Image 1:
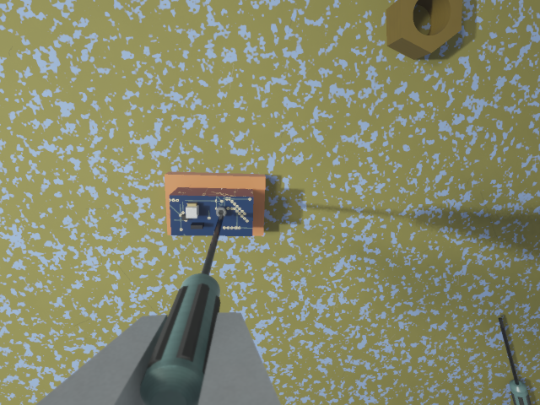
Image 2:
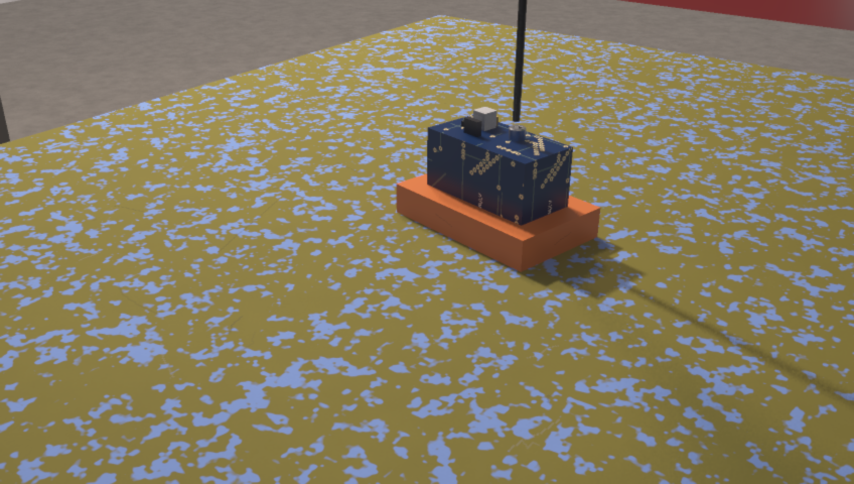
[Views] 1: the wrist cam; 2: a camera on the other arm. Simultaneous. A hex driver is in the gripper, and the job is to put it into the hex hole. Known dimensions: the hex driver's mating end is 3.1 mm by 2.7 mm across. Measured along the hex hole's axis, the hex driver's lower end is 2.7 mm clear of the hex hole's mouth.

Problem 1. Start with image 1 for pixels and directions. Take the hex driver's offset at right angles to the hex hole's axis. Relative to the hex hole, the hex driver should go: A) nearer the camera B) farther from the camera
A

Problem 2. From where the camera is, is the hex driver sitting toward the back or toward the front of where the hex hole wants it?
back

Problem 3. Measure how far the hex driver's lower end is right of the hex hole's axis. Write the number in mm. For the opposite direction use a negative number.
0.8

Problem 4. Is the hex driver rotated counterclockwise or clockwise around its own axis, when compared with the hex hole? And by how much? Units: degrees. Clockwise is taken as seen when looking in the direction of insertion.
Hard to tell from this view: somewhere between 36° clockwise and 10° counterclockwise. A closer look or another angle would help.

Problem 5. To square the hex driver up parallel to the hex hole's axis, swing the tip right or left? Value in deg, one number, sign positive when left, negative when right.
0
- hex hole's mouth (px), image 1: (221, 212)
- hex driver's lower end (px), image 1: (221, 216)
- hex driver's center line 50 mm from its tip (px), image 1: (212, 249)
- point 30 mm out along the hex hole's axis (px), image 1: (216, 229)
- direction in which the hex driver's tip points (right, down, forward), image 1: [-0.08, -0.25, 0.96]
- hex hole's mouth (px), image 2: (517, 127)
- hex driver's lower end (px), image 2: (516, 121)
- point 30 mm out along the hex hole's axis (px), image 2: (522, 47)
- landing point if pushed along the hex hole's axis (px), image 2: (515, 128)
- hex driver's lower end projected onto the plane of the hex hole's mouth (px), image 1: (221, 214)
